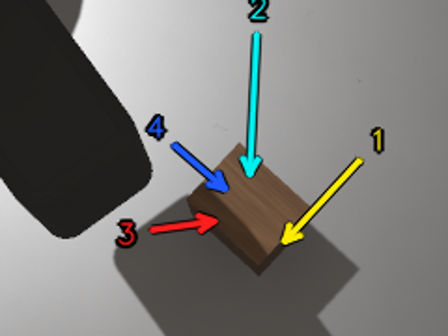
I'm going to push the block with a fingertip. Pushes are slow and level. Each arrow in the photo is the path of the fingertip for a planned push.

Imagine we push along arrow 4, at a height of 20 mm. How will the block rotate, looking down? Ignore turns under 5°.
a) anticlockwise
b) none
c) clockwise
b
